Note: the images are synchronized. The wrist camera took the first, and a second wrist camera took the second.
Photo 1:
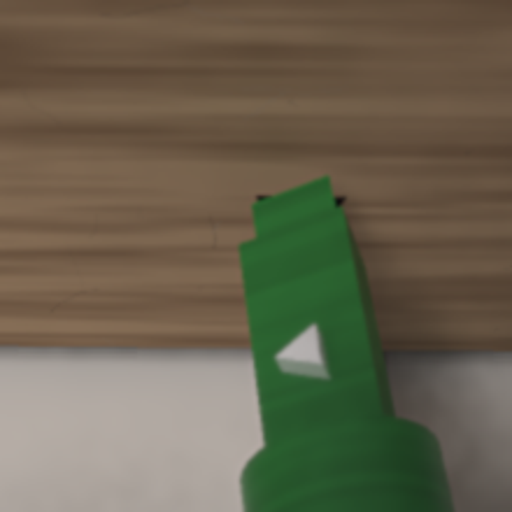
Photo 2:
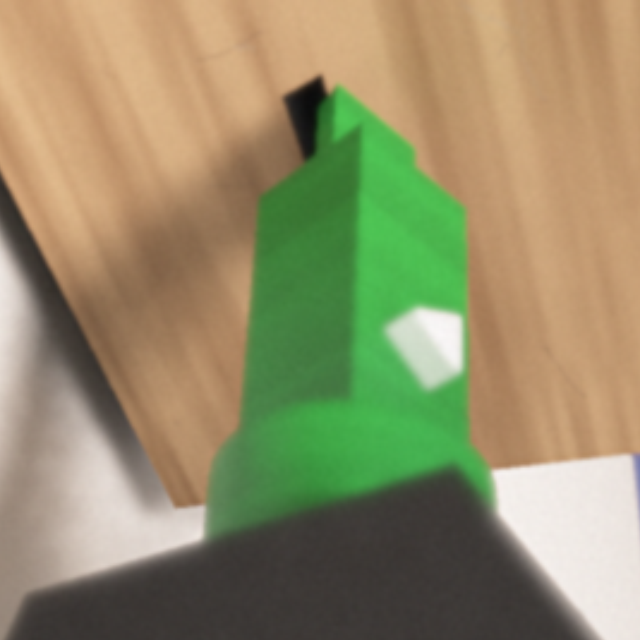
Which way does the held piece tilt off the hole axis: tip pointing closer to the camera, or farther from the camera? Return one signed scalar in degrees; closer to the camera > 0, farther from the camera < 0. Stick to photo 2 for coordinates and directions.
1

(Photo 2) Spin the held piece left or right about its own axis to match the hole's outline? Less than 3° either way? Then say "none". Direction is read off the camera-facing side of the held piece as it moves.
right

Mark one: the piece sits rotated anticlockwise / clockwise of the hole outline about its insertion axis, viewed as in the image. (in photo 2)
anticlockwise

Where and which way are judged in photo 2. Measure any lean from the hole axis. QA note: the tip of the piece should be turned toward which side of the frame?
Right

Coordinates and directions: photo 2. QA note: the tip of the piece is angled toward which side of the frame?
Left

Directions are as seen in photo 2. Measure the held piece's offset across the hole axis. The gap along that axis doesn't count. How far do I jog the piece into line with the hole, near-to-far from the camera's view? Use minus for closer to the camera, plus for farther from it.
+2.3 mm

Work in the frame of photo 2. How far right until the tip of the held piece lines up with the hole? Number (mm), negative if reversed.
-2.6

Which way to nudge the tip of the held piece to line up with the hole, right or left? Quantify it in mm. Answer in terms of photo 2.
2.6 mm left
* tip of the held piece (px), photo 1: (292, 196)
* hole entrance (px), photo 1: (298, 207)
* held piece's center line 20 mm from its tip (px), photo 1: (325, 391)
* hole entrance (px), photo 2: (317, 131)
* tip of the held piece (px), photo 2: (364, 123)
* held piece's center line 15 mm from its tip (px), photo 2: (357, 314)
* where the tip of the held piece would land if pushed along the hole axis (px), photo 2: (366, 101)
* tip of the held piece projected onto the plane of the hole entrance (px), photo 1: (291, 179)

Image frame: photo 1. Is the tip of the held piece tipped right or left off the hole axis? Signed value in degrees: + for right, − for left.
-3

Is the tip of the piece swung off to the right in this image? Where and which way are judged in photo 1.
No.
